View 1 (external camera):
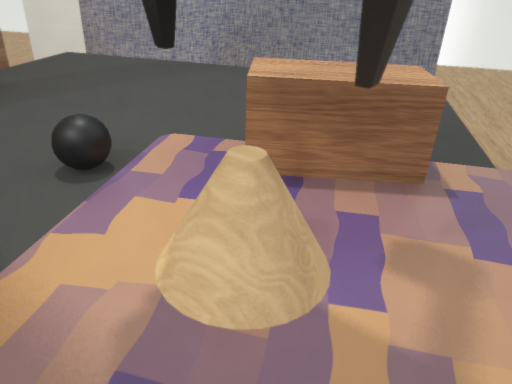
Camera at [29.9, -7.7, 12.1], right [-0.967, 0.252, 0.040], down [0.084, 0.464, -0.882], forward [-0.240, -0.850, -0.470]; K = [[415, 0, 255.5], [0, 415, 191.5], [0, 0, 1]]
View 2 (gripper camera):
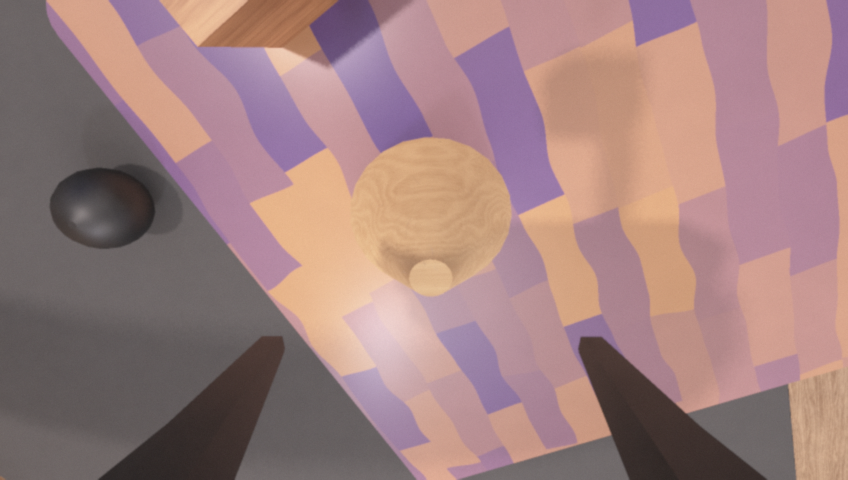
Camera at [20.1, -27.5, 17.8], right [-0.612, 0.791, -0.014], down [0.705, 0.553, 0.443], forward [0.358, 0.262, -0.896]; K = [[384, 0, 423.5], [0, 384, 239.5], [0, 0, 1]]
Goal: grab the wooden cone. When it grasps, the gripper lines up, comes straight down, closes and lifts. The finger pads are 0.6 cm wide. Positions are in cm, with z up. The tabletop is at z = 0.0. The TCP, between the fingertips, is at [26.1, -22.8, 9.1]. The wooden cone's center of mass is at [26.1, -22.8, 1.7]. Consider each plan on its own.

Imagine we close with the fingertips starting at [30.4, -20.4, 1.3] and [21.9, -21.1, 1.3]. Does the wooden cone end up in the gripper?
No.

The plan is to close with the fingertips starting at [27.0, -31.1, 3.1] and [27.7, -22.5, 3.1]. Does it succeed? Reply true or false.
false

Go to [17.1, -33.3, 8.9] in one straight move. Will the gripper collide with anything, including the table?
No

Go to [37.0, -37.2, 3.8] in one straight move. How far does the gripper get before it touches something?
All the way

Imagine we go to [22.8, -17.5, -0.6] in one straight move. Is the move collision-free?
No.

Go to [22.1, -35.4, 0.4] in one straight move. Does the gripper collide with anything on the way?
Yes.
